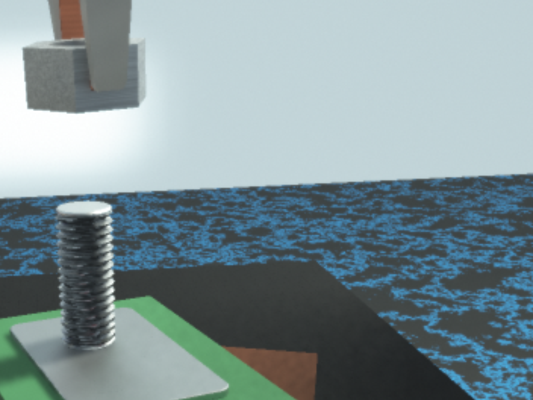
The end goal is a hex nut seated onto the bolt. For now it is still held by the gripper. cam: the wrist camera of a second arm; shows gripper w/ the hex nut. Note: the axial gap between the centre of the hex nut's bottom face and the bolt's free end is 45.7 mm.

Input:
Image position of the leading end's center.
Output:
(87, 103)
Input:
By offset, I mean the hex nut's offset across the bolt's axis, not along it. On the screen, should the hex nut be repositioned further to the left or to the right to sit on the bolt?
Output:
It should be repositioned further to the left.
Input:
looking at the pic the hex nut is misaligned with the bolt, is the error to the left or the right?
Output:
to the right
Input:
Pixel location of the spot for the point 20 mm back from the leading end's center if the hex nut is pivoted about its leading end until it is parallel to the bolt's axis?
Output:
(85, 43)
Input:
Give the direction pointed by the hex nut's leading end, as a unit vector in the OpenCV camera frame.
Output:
[0.05, 0.93, 0.36]
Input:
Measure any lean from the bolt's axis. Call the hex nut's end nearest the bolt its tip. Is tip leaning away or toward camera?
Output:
away
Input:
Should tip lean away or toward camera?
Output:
toward
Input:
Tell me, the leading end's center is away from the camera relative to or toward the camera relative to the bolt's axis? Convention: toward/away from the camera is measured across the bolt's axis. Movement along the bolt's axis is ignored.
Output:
toward
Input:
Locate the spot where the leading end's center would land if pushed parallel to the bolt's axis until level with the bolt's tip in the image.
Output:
(92, 230)
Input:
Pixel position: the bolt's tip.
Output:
(83, 206)
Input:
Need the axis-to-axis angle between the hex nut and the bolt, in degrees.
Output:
3°
